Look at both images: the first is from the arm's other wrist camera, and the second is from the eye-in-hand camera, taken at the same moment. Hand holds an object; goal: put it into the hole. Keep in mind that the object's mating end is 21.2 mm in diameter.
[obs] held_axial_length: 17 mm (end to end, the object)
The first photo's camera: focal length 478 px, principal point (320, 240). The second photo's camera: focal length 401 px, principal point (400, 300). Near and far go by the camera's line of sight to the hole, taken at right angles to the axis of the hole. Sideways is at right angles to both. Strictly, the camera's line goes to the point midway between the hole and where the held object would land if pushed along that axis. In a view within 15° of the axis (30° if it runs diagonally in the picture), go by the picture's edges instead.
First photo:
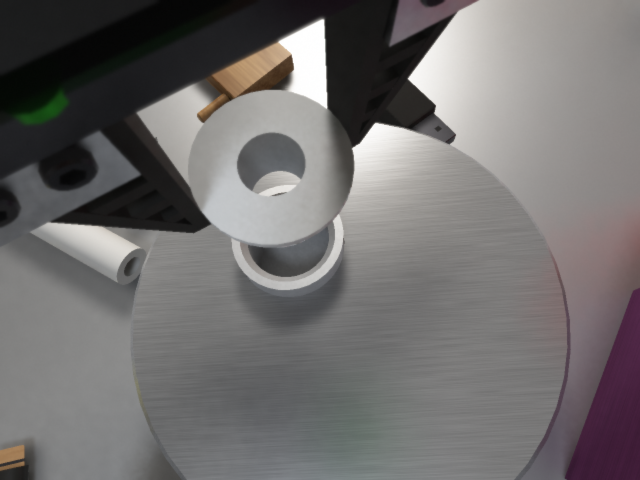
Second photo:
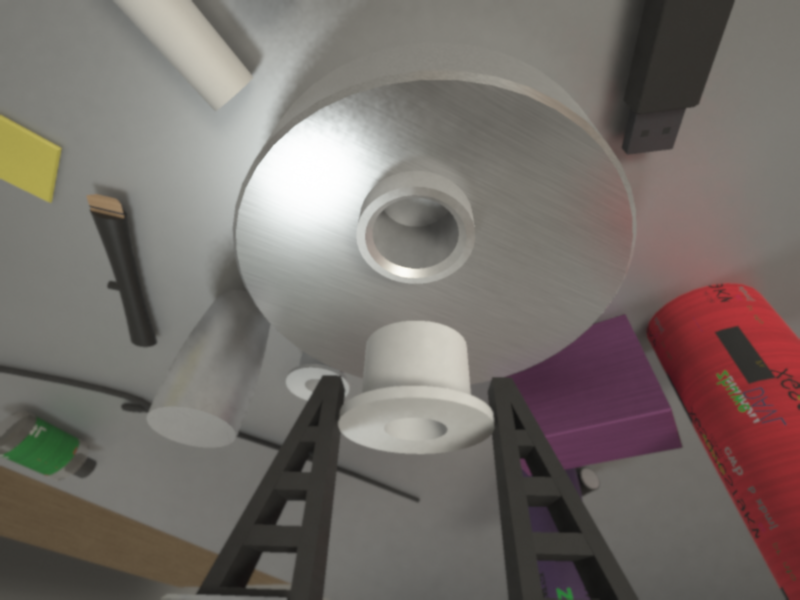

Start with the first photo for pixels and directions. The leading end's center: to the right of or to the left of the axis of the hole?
right

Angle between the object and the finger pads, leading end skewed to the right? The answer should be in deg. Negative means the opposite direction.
0

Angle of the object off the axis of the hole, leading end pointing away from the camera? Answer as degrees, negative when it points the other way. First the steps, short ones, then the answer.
If it were straight, the object would be seen about 27° from end-on
It's seen about 20° from end-on
Its back end leans 27 - 20 = 7° nearer to the camera, so its leading end points further from the camera
So: 7

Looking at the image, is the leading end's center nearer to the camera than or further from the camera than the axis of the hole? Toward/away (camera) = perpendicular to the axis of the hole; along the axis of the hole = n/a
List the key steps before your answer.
The first photo: leading end at (279, 197), hole at (287, 235)
The second photo: leading end at (416, 349), hole at (415, 240)
Let g be the gap along the axis, d the offset away from the first photo's camera, and s the offset to the right in the first photo
s ≈ 1.4 mm
In the first photo it looks 7.8 mm out along the axis: 0.38 g + 0.92 d - 0.01 s = 7.8
In the second photo it looks 22.8 mm out along the axis: 0.59 g - 0.79 d + 0.12 s = 22.8
Solving: g = 32.0 mm, d = -4.7 mm
So: nearer

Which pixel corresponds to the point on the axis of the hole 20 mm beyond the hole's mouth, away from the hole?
(275, 204)

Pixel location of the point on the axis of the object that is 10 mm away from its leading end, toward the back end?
(275, 179)

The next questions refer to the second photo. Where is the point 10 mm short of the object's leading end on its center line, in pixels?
(415, 393)

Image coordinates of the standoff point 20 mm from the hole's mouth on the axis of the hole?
(414, 293)

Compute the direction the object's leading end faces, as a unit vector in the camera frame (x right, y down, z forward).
[0.03, -0.79, 0.61]

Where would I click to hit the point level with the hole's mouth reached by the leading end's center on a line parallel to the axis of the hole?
(417, 255)

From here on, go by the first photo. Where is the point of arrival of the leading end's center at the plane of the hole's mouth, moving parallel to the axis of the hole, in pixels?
(297, 248)
